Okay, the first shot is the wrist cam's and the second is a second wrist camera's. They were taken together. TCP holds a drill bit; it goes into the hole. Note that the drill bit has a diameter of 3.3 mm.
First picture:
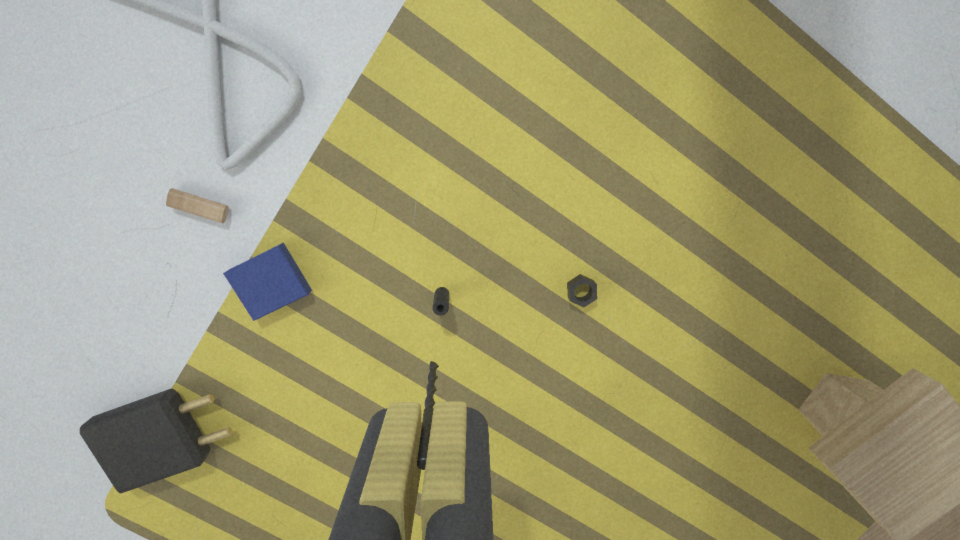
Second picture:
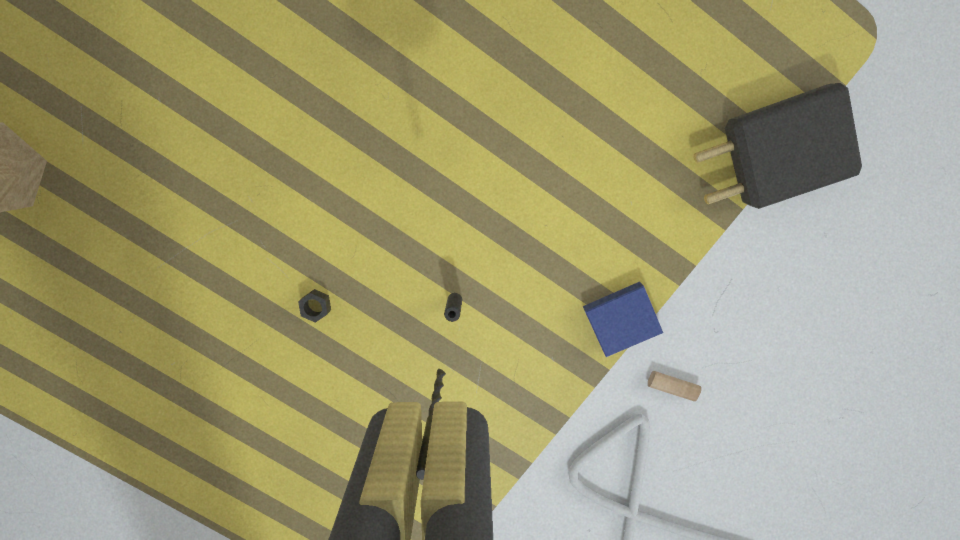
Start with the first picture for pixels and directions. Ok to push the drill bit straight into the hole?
Yes. It's lined up and straight, so guide it straight in.
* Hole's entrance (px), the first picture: (440, 308)
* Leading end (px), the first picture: (434, 364)
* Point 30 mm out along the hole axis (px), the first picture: (437, 334)
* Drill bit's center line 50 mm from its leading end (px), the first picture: (425, 449)
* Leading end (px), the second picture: (441, 371)
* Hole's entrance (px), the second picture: (452, 314)
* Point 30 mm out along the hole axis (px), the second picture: (447, 340)
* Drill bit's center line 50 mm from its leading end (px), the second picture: (425, 459)
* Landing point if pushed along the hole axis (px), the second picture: (452, 314)
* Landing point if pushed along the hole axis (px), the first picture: (440, 308)
